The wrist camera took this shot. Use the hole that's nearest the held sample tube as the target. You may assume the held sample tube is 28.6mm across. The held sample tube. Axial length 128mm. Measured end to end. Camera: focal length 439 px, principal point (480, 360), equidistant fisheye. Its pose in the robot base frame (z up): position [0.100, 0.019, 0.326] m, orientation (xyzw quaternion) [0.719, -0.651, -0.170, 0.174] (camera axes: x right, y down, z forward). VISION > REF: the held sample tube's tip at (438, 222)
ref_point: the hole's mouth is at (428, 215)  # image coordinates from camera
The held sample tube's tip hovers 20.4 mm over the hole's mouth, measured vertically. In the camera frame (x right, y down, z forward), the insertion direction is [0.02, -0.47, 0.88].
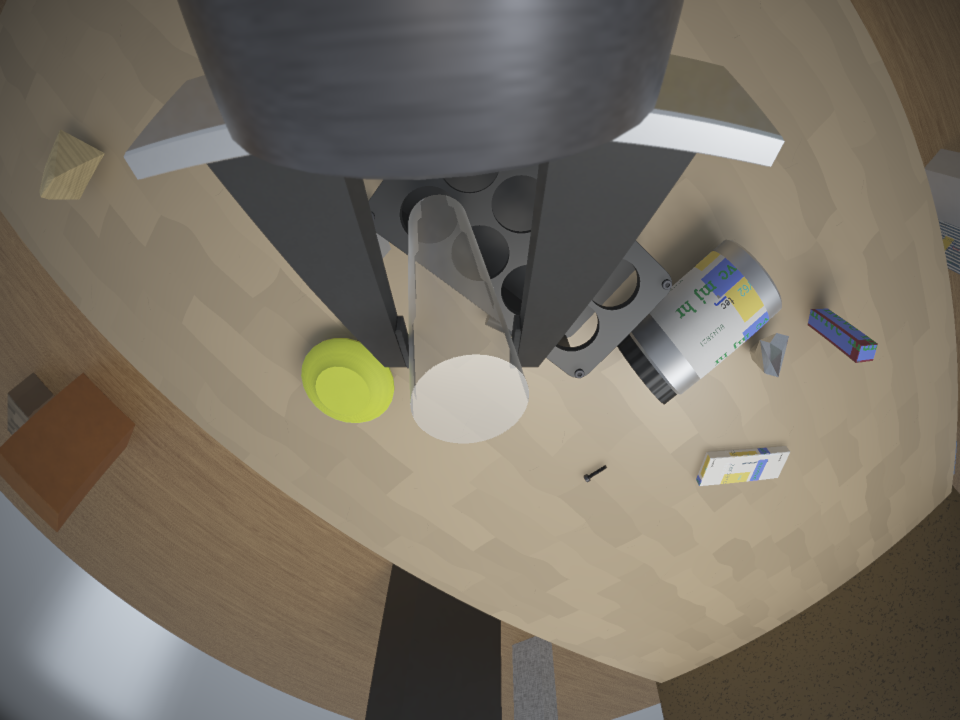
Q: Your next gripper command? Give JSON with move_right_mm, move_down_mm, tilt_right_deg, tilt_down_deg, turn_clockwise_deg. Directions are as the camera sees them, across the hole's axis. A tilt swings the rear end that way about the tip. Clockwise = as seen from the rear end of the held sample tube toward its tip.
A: {"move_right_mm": -7.1, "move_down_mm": -0.3, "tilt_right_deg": -9, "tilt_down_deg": -9, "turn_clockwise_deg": 0}
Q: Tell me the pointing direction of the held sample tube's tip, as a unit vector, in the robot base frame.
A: [0.14, 0.17, -0.97]
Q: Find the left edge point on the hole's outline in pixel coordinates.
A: (399, 215)
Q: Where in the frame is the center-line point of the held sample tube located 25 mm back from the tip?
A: (441, 240)
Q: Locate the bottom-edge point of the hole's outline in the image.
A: (429, 243)
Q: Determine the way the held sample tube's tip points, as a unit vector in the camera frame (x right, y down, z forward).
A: [-0.14, -0.60, 0.79]
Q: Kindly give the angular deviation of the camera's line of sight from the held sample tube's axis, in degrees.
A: 19.3
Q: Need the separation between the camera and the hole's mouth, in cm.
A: 23.7 cm
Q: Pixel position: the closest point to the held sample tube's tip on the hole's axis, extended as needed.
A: (423, 221)
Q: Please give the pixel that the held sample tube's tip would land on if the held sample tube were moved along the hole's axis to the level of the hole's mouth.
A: (442, 215)
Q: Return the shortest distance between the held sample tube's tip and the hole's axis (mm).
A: 7.1
